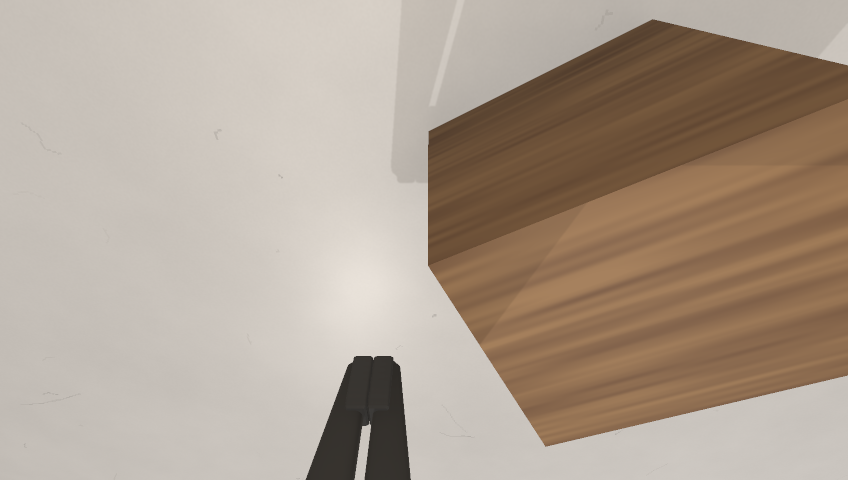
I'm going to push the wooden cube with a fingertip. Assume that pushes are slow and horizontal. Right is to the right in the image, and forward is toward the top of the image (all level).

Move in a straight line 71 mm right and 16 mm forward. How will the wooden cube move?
It slides, and turns counterclockwise by about 45° (seen from above).

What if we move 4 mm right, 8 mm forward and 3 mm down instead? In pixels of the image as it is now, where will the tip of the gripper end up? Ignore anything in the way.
(390, 338)

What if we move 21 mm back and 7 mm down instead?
(381, 389)
